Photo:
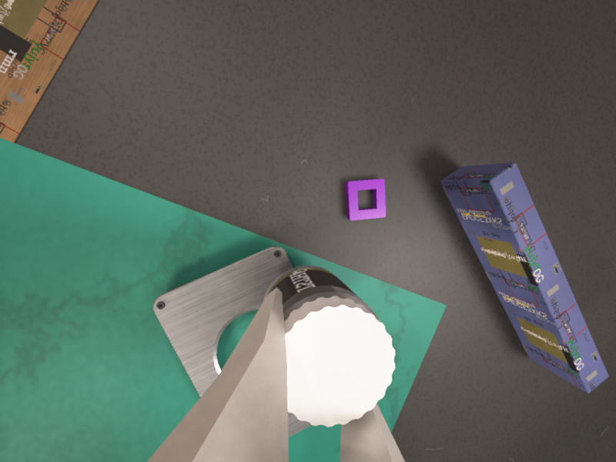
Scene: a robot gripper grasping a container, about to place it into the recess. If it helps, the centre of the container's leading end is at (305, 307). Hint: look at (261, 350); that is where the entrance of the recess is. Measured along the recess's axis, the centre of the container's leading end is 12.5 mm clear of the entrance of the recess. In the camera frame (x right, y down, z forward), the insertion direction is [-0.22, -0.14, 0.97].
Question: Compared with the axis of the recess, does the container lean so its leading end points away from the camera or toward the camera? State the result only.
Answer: Away
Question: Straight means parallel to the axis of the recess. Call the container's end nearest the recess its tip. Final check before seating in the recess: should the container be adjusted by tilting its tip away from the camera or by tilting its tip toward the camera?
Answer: It should be adjusted by tilting its tip 2.2° toward the camera.
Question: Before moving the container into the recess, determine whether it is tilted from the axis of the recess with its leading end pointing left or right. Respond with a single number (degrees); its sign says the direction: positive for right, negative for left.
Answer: 1.2
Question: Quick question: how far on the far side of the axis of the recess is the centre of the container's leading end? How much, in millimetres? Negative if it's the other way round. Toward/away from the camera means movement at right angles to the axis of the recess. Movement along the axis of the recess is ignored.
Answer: -23.4
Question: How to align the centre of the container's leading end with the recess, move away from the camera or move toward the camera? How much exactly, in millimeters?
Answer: 23.4 mm away
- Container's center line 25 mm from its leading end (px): (313, 323)
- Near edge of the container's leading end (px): (294, 269)
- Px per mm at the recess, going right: 1.6
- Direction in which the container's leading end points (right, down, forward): [-0.19, -0.10, 0.98]
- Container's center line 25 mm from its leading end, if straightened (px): (315, 324)
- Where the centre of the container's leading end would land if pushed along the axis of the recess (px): (302, 300)
